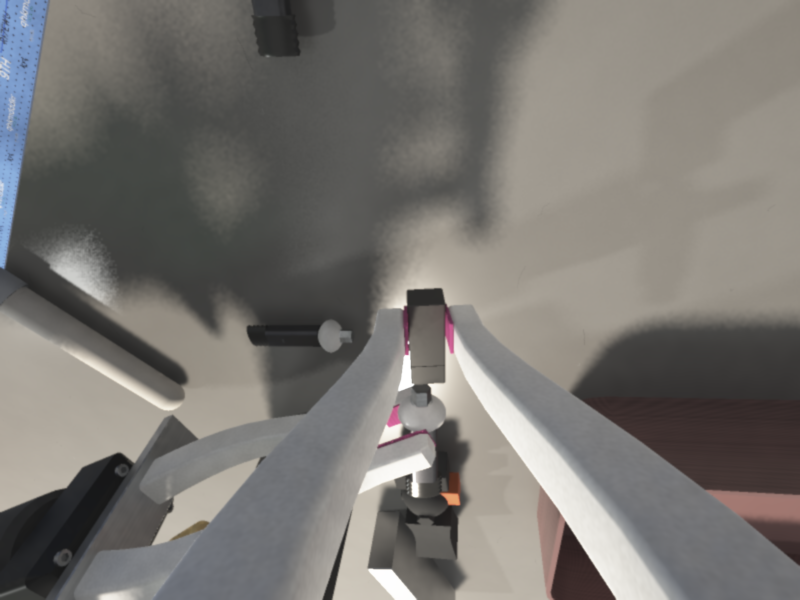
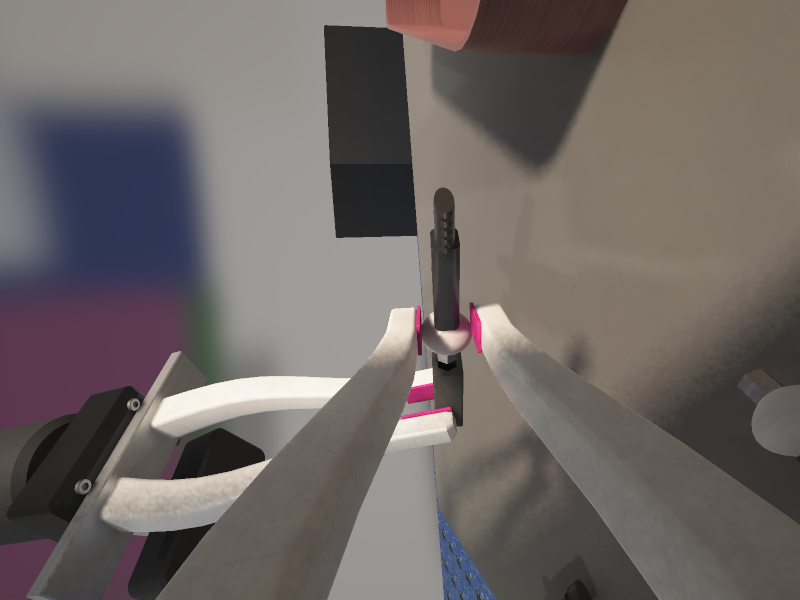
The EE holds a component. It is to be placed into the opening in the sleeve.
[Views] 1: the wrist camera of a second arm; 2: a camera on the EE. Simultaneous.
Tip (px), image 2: [446, 356]
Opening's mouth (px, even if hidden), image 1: [427, 373]
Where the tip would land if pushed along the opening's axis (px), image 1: [420, 374]

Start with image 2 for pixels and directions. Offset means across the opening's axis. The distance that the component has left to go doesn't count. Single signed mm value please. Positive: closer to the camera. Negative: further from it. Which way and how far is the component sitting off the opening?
2.0

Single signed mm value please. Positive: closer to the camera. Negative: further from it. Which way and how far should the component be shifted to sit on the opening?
-2.0
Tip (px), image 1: [421, 387]
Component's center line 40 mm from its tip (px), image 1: [423, 475]
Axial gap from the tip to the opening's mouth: 5.0 mm

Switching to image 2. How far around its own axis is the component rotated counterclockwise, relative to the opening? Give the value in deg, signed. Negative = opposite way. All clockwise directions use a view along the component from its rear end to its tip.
0

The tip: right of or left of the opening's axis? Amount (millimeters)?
Left, 0.1 mm
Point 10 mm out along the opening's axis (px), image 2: [446, 339]

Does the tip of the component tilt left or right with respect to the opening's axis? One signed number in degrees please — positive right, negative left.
0
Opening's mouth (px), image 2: [447, 363]
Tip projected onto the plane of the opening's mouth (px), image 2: [447, 368]
